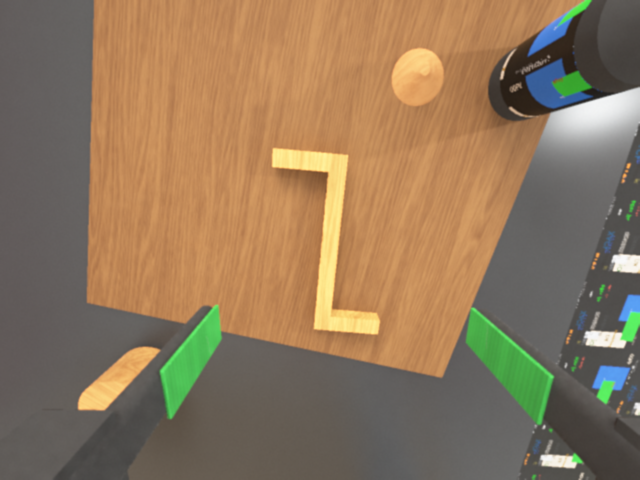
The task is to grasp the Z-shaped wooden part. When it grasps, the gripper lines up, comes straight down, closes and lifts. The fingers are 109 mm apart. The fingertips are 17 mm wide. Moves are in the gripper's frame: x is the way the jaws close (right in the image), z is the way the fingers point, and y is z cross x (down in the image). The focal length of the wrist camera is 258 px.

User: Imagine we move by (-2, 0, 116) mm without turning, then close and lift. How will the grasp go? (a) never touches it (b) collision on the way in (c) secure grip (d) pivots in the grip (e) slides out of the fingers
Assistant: a

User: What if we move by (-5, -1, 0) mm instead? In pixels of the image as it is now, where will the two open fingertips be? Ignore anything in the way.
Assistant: (209, 319) and (458, 322)

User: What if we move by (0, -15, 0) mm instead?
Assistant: (217, 289) and (473, 292)

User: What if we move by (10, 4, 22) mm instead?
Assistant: (256, 306) and (463, 308)

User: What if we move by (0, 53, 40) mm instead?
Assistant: (251, 362) and (421, 365)
